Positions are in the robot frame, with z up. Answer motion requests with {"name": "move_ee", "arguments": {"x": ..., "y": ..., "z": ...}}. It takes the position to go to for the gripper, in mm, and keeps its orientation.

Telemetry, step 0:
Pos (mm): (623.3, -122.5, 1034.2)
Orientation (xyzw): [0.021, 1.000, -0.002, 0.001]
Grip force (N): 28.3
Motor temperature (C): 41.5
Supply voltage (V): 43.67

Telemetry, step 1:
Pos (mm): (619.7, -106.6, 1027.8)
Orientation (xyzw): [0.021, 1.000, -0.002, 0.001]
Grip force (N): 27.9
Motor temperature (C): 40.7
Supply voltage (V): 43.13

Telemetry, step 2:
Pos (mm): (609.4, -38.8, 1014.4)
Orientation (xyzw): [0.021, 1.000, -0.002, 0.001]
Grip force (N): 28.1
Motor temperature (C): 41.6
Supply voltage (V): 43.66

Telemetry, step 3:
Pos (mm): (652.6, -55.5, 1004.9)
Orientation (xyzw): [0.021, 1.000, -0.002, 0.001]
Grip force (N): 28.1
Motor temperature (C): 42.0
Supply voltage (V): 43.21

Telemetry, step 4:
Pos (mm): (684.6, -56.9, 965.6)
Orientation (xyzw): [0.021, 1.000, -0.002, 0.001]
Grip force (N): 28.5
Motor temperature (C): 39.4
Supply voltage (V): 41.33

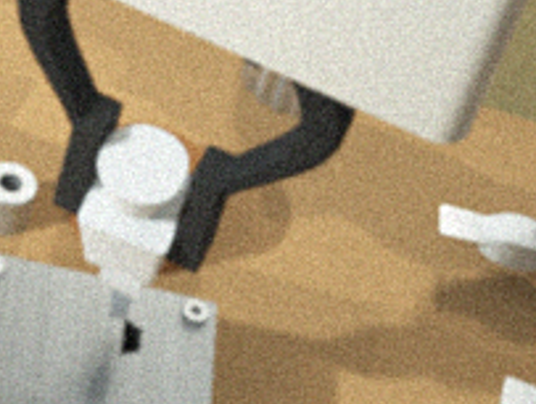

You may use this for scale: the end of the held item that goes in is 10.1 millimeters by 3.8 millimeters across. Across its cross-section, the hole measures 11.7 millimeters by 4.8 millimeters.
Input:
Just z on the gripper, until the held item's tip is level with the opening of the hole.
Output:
{"name": "move_ee", "arguments": {"x": 684.6, "y": -56.9, "z": 956.6}}

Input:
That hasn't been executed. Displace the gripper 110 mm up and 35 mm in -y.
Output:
{"name": "move_ee", "arguments": {"x": 684.6, "y": -91.9, "z": 1075.6}}

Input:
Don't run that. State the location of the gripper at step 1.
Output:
(619.7, -106.6, 1027.8)
